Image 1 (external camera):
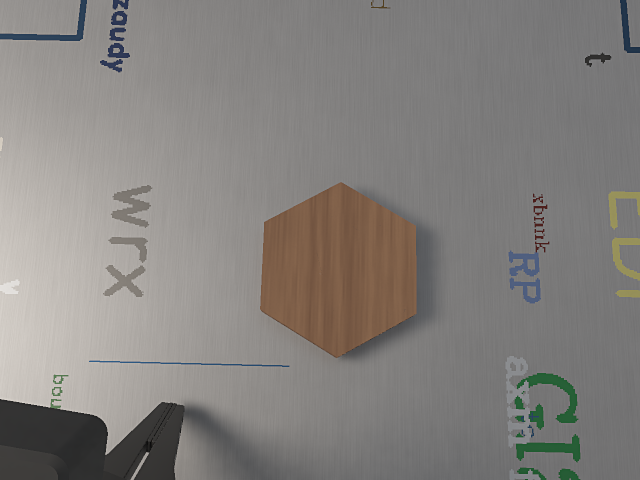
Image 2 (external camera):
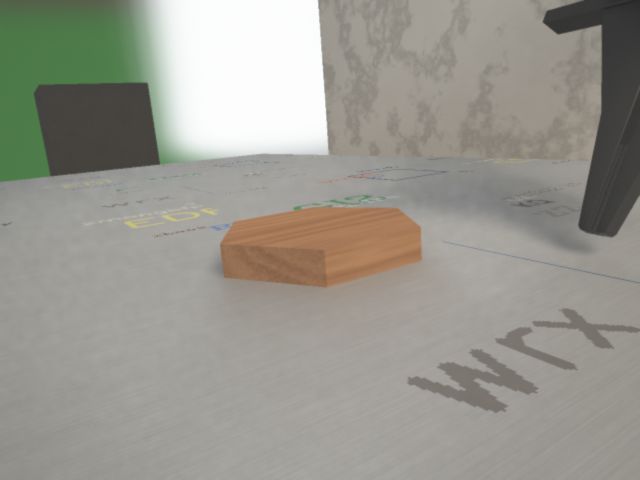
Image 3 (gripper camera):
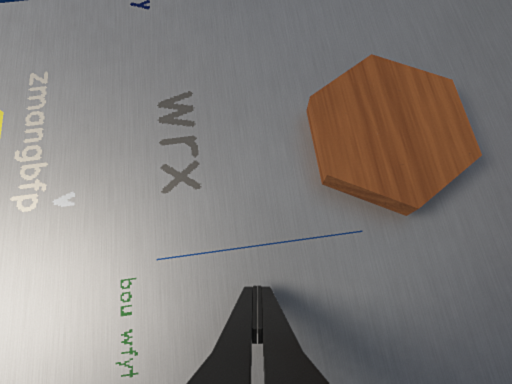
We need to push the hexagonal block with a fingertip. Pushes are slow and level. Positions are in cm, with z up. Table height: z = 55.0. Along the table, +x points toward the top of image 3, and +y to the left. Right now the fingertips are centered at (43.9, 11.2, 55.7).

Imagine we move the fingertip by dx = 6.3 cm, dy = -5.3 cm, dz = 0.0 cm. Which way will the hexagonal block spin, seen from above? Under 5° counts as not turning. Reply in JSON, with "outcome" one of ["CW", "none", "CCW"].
{"outcome": "none"}
